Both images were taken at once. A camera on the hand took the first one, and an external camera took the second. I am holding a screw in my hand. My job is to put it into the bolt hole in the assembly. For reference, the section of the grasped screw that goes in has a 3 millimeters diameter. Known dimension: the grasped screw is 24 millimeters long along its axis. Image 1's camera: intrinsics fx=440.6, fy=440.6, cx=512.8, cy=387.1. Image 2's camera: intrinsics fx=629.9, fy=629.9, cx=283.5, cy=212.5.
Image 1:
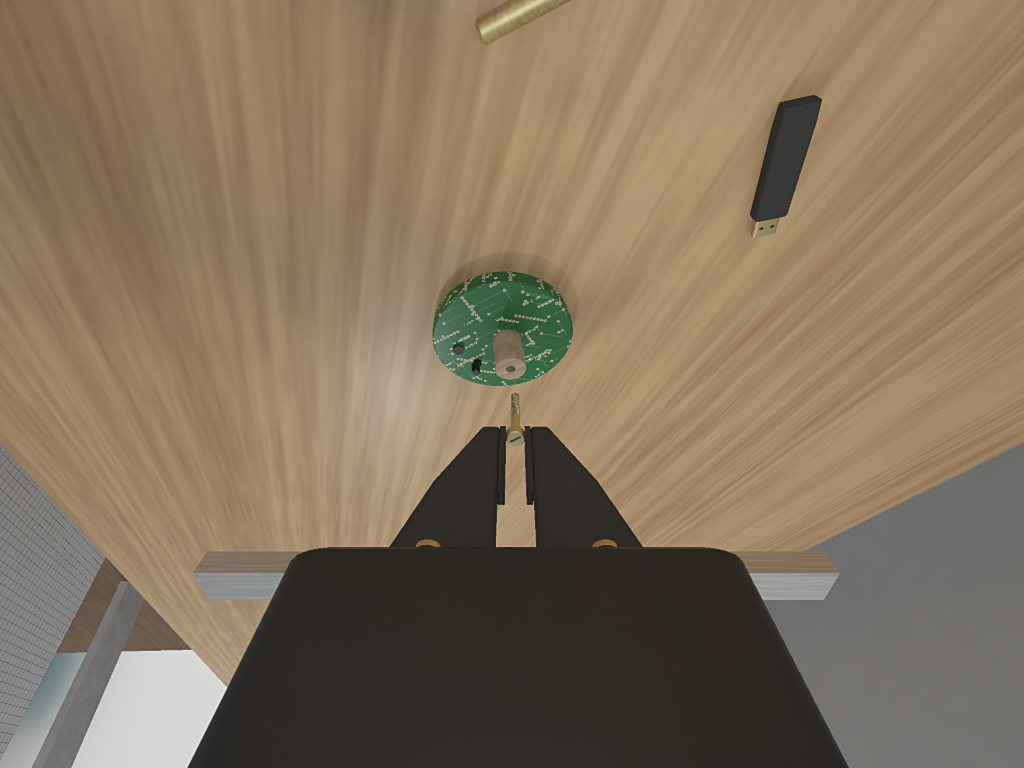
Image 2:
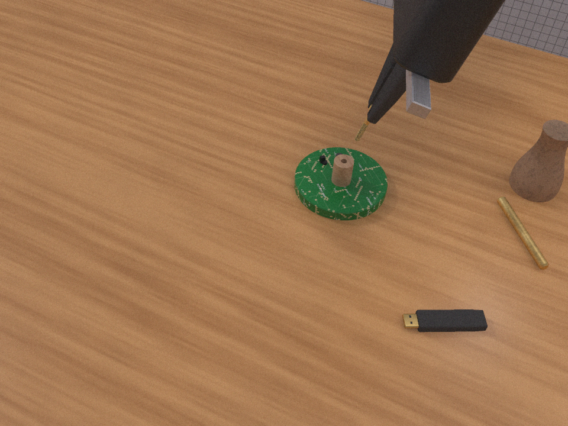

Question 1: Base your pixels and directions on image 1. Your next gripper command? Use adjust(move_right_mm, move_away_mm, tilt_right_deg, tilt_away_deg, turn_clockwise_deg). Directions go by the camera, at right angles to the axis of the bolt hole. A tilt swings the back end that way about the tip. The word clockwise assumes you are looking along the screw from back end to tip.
adjust(-0.5, 5.2, 3, 18, 0)
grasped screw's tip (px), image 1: (515, 395)
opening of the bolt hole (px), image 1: (510, 369)
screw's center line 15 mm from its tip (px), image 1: (515, 421)
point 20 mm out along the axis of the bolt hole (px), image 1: (515, 410)
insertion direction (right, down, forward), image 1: [-0.08, -0.75, 0.65]
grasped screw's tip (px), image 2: (356, 139)
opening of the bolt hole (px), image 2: (344, 161)
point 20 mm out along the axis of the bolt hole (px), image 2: (348, 135)
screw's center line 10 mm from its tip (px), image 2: (364, 126)
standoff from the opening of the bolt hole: 18 mm
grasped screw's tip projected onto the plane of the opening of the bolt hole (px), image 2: (352, 162)
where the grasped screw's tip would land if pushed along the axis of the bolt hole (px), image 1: (511, 359)
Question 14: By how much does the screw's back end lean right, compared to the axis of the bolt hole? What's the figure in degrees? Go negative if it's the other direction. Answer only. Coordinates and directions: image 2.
17
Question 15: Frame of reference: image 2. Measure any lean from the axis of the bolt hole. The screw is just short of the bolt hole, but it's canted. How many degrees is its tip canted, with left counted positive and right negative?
+17°
